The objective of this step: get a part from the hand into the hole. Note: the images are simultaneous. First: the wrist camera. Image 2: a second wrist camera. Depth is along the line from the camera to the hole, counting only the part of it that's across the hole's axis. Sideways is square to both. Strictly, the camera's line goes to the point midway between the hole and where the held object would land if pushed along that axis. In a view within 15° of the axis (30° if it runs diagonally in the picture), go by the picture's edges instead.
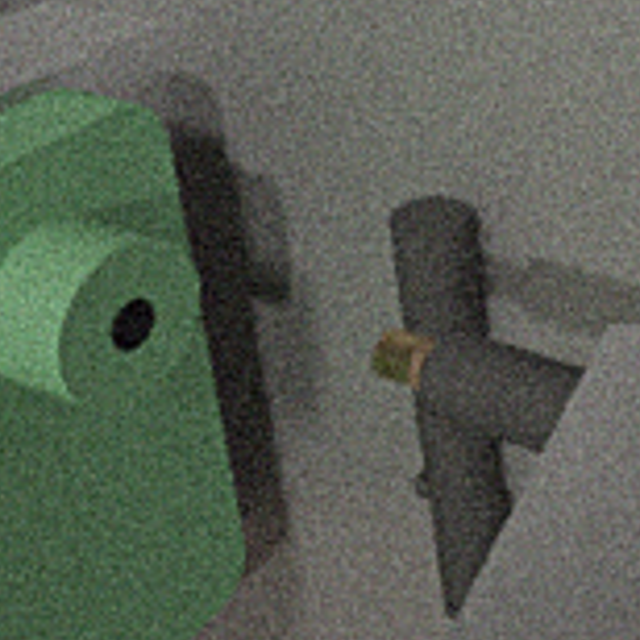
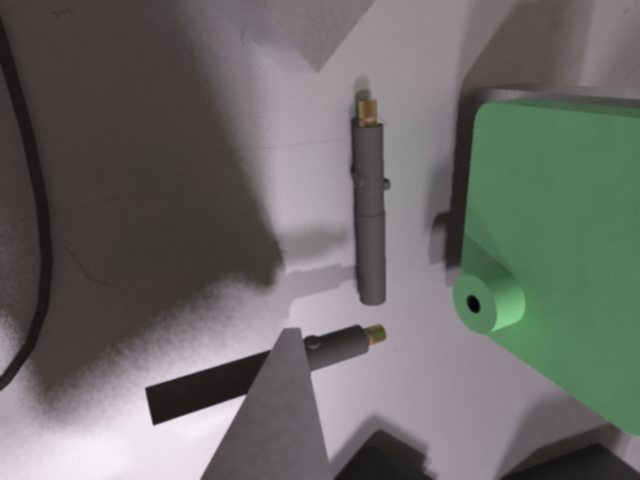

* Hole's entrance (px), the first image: (133, 324)
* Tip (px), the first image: (387, 351)
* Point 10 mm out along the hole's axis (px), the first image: (208, 349)
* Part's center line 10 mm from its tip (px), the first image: (476, 381)
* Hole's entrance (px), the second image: (473, 304)
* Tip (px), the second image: (381, 332)
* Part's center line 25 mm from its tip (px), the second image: (299, 358)
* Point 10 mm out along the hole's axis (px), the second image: (446, 313)
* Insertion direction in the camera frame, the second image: [0.90, -0.22, 0.37]
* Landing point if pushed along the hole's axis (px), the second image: (462, 305)
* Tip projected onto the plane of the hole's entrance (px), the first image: (161, 281)
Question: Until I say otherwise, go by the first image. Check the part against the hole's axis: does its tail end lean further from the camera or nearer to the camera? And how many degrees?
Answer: 1° further
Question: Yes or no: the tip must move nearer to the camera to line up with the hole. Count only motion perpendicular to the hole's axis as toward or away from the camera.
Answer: Yes
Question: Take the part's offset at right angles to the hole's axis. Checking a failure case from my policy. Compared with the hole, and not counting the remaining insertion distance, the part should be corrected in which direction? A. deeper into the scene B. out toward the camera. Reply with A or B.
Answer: B
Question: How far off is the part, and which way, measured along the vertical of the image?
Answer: 5 mm toward the top
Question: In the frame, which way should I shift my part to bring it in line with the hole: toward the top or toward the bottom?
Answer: bottom
